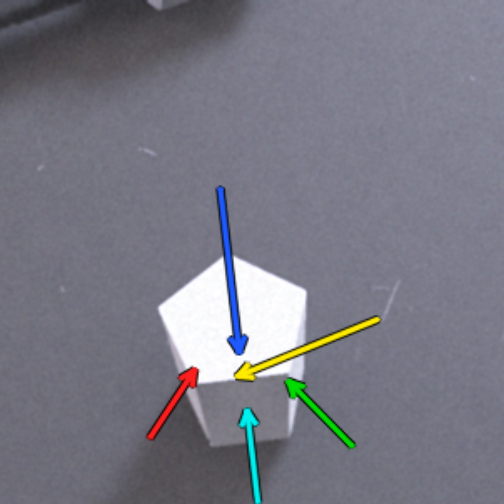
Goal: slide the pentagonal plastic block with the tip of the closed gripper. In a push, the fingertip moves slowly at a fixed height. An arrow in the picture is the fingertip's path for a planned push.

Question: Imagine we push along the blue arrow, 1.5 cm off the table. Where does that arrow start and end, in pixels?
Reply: From (220, 189) to (239, 351)

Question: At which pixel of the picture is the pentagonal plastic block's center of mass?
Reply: (240, 360)

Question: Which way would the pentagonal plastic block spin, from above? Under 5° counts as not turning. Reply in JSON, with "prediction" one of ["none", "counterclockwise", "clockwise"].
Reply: {"prediction": "none"}
